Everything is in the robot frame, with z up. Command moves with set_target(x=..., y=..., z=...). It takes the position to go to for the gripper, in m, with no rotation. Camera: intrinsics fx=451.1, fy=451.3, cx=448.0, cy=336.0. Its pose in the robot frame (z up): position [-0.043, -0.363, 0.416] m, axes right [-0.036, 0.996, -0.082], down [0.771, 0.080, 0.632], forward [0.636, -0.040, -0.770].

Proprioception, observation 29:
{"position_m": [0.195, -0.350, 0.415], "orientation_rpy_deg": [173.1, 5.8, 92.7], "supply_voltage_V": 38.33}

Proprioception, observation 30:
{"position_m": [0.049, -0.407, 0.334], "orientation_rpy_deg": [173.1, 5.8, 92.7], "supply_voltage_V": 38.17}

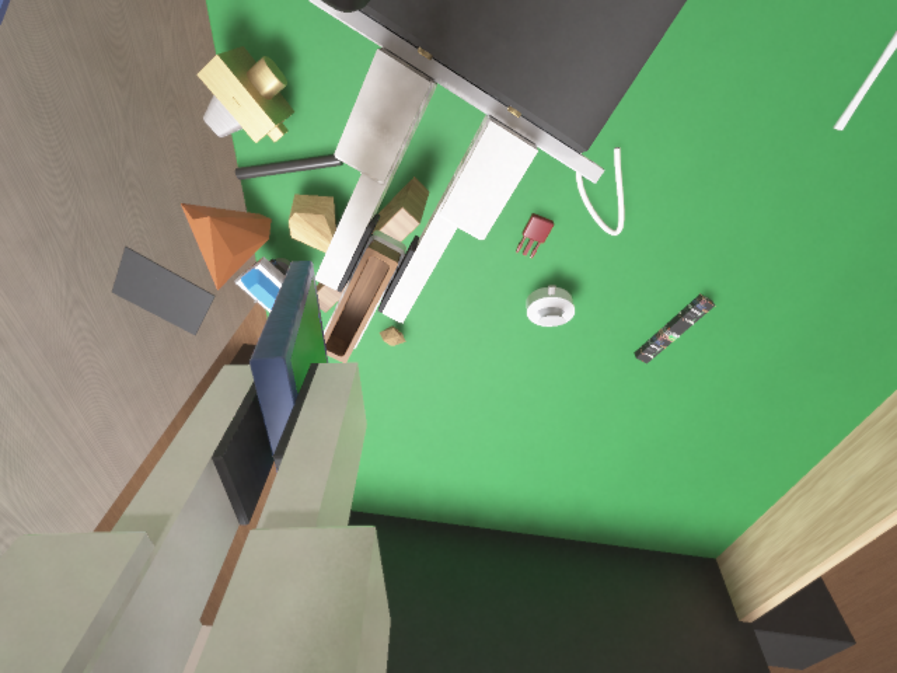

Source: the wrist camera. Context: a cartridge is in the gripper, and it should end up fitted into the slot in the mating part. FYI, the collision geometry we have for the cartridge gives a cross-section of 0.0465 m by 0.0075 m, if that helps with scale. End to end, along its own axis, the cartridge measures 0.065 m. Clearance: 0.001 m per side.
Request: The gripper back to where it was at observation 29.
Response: set_target(x=0.195, y=-0.350, z=0.415)
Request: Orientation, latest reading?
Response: [173.1, 5.8, 92.7]
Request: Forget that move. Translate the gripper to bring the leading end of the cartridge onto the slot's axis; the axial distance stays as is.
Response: set_target(x=0.054, y=-0.396, z=0.335)
